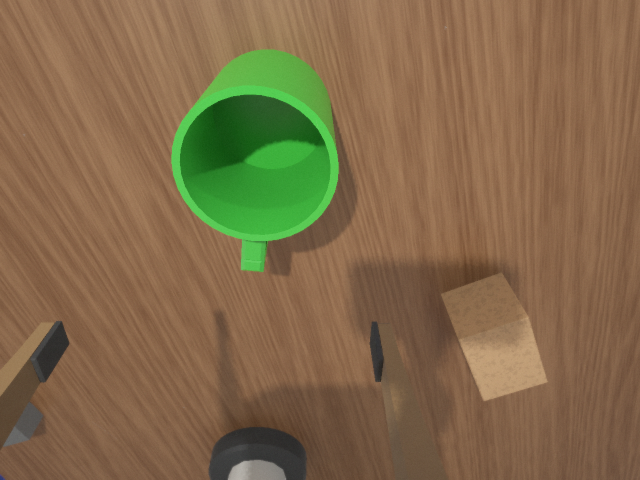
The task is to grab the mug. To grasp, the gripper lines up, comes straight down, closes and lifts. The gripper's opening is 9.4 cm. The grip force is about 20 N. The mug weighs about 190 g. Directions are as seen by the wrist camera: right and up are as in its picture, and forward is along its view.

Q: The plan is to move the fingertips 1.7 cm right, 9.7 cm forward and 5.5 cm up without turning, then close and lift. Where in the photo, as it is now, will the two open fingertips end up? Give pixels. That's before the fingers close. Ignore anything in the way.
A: [202, 187] and [383, 188]

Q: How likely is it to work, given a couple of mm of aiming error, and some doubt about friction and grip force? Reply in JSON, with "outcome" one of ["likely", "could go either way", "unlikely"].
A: {"outcome": "likely"}
